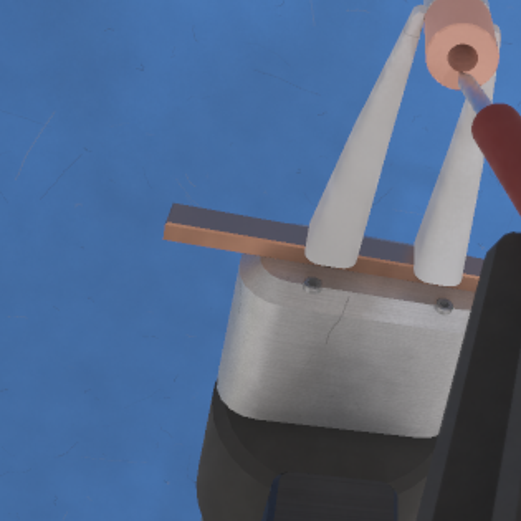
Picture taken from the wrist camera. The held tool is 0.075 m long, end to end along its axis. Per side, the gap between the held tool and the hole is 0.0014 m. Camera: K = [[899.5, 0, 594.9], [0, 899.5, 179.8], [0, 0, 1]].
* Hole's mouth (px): x=462, y=58
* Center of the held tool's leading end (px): x=460, y=72
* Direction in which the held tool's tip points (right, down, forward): [-0.36, -0.45, 0.81]
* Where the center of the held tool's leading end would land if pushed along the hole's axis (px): x=458, y=61
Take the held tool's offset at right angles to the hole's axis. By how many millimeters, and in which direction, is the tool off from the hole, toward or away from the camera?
1 mm away from the camera
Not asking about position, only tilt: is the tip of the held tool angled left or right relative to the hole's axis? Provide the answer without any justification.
Left
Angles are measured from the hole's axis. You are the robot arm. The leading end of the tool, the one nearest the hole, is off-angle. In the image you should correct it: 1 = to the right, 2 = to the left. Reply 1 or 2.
1
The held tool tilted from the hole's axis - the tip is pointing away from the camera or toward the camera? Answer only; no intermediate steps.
Away
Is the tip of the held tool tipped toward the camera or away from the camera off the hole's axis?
Away
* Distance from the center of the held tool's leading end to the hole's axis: 1 mm
